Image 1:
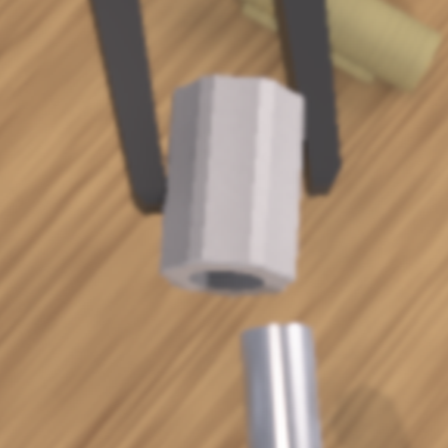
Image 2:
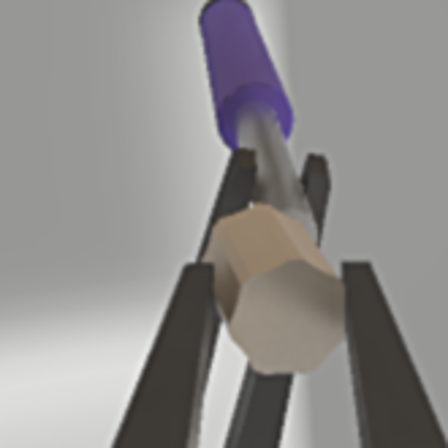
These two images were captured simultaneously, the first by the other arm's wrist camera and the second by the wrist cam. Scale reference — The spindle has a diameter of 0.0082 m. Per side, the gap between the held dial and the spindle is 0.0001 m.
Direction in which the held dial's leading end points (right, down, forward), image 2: [-0.22, -0.25, 0.94]
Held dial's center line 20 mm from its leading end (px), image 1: (237, 110)
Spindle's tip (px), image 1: (275, 332)
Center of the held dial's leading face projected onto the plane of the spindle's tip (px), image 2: (252, 241)
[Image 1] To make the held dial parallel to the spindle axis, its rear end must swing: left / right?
Left
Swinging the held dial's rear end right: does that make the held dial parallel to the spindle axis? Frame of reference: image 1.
No
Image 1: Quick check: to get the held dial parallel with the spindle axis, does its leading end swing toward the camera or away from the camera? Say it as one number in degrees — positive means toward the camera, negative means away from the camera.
-1
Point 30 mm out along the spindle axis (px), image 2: (314, 325)
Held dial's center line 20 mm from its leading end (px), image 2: (288, 315)
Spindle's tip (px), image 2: (289, 236)
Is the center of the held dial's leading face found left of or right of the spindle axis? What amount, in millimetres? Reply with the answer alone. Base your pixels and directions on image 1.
Left, 5.0 mm
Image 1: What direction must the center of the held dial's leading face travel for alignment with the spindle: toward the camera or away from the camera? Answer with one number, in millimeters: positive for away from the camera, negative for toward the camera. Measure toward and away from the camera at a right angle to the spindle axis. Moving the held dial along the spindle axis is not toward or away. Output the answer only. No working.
1.1
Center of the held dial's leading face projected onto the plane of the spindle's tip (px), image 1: (230, 333)
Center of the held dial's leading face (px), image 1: (226, 280)
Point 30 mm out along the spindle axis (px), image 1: (257, 77)
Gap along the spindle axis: 6.0 mm
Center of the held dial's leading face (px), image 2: (255, 256)
